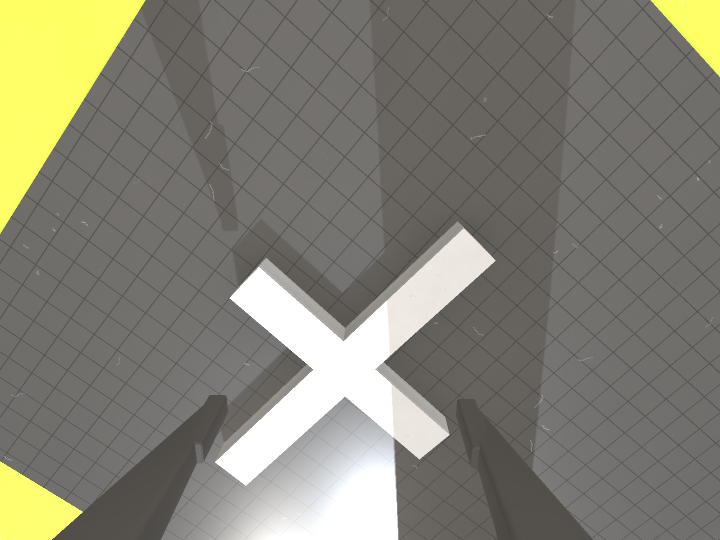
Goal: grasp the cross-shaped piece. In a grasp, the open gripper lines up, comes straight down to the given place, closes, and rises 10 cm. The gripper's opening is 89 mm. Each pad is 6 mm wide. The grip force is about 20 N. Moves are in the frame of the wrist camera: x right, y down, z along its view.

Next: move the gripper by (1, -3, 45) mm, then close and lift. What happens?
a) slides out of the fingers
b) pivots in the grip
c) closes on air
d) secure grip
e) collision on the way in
d

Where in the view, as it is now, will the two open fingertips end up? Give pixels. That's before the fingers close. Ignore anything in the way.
(256, 370) and (440, 373)
